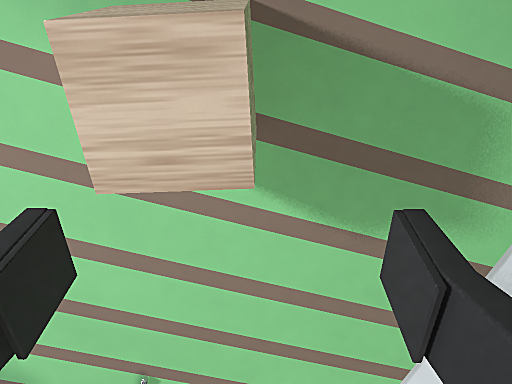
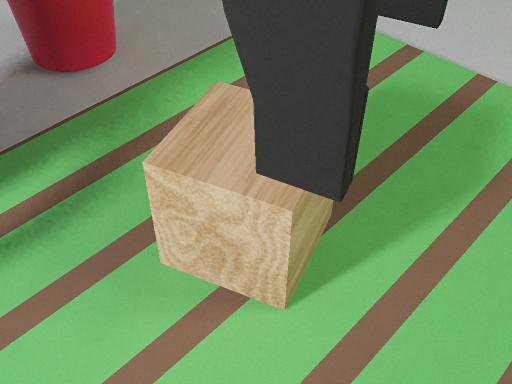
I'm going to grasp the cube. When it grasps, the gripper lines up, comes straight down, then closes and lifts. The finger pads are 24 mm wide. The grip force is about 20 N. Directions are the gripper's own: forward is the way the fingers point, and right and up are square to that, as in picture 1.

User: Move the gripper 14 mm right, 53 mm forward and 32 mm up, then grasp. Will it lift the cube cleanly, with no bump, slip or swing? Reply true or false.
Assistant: false
